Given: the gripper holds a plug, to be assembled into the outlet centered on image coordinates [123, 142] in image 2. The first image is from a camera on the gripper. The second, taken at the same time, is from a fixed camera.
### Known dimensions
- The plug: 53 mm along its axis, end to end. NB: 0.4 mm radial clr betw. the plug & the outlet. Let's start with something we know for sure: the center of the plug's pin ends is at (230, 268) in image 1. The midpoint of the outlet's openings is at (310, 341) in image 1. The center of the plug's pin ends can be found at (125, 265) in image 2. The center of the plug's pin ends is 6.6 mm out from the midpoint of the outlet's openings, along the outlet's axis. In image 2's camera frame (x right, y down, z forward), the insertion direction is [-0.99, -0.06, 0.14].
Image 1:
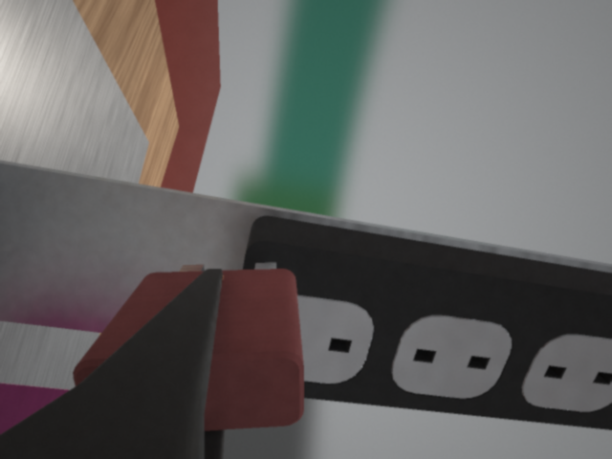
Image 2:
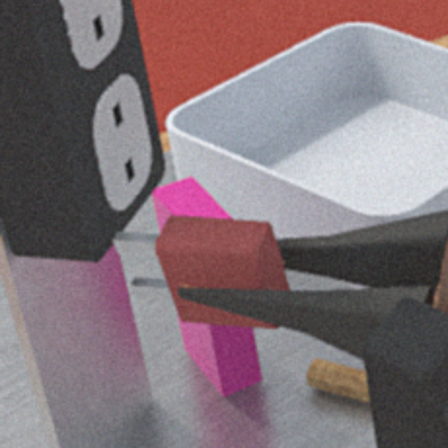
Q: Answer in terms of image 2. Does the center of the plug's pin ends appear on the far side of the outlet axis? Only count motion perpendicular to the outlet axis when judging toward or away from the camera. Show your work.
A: Image 2: tip at (125, 265), outlet at (123, 142)
Image 1: tip at (230, 268), outlet at (310, 341)
Let g be the gap along the axis, d the offset away from image 2's camera, and s the offset downward in image 2
s ≈ 41.2 mm
In image 2 it looks 3.2 mm out along the axis: 0.9 g + 0.44 d - 0.02 s = 3.2
In image 1 it looks -21.6 mm across the axis (right is positive): -0.79 d - 0.61 s = -21.6
Solving: g = 6.7 mm, d = -4.5 mm
So: No
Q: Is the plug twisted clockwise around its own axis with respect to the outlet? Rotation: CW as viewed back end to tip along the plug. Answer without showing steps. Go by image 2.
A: No
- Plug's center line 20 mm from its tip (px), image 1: (220, 301)
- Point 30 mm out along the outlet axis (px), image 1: (319, 406)
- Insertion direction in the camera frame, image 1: [-0.07, -0.32, 0.94]
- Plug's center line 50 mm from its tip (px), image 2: (267, 275)
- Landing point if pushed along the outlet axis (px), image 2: (106, 263)
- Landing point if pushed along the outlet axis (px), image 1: (233, 260)
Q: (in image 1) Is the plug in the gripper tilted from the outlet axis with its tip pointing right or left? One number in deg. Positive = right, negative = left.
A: 0
